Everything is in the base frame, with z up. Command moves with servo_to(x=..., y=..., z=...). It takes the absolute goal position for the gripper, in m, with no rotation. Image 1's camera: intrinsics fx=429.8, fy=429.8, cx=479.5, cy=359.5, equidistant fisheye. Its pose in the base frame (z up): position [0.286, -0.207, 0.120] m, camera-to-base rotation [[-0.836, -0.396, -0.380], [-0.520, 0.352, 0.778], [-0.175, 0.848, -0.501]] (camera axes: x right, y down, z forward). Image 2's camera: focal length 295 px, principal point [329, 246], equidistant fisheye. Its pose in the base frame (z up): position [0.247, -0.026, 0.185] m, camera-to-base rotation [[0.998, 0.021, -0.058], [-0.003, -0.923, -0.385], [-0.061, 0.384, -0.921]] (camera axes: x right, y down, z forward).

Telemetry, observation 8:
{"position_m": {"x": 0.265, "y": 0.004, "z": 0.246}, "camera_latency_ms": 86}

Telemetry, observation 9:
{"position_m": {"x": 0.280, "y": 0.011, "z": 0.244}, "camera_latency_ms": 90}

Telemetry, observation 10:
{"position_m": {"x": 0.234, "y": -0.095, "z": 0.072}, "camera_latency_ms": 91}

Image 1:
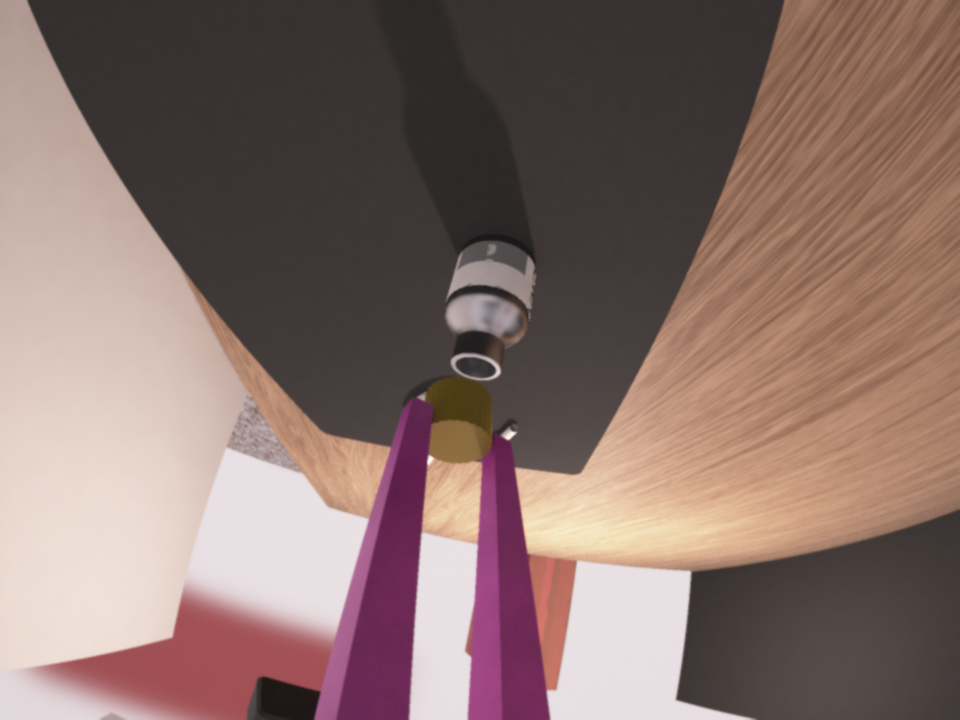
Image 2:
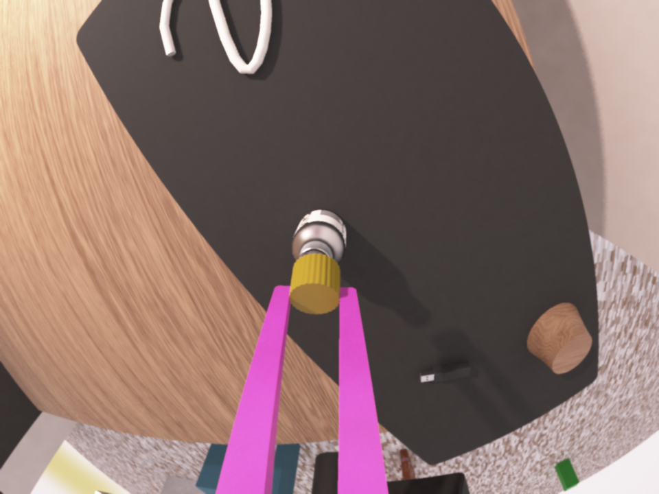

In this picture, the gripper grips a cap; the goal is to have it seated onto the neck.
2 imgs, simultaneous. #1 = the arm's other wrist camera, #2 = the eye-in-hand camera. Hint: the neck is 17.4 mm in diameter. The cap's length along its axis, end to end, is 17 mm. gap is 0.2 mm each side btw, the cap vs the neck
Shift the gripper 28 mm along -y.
servo_to(x=0.234, y=-0.123, z=0.072)
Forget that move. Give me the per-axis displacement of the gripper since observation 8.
{"x": -0.031, "y": -0.099, "z": -0.174}
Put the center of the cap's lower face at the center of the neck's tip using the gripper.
servo_to(x=0.232, y=-0.098, z=0.059)
